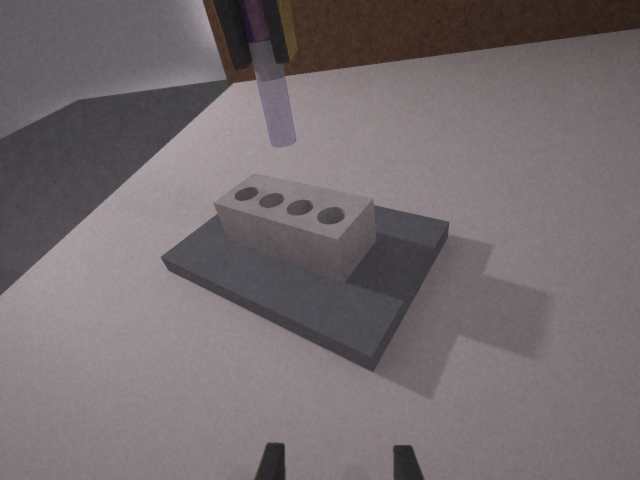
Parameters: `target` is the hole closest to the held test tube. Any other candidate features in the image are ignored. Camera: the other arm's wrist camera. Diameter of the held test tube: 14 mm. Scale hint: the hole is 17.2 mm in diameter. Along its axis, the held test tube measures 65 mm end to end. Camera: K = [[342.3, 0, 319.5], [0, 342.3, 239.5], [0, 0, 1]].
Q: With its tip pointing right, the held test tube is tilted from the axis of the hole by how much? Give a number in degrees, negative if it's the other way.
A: -1.9
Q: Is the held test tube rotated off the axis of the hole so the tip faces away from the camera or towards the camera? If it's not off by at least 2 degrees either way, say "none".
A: Towards
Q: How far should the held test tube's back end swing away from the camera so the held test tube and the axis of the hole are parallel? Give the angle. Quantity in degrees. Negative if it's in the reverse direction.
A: -5.7
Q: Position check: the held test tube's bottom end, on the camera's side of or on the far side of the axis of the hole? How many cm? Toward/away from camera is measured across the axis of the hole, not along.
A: 0.0 cm
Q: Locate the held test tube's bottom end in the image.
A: (284, 143)
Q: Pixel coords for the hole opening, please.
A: (299, 207)
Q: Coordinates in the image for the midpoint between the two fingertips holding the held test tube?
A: (266, 59)
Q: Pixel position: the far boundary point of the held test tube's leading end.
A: (283, 140)
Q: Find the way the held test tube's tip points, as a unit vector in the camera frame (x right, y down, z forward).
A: [0.14, 0.83, 0.55]
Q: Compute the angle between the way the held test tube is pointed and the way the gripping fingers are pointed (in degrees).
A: 9.9
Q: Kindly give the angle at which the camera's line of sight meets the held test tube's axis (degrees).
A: 73.5
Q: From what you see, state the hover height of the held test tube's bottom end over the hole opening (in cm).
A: 4.2
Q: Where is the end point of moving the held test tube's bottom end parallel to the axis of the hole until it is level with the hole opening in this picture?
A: (299, 207)
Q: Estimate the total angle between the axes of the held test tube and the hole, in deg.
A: 6.0
